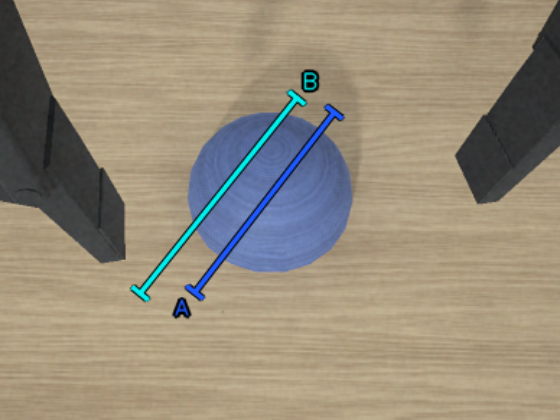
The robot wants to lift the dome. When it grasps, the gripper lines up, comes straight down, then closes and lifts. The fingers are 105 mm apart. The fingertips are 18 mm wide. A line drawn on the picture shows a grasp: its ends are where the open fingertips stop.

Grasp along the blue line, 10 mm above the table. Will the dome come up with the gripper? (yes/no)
yes
